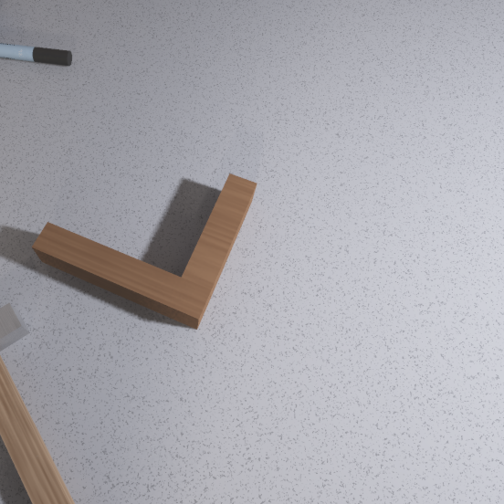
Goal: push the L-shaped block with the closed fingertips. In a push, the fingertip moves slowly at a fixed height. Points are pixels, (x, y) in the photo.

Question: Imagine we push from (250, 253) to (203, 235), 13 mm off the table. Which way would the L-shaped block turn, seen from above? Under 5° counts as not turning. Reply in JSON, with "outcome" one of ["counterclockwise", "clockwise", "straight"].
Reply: {"outcome": "counterclockwise"}

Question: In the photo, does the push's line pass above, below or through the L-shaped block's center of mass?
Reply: Above it

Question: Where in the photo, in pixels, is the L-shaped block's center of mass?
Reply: (163, 258)

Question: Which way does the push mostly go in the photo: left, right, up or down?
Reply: left
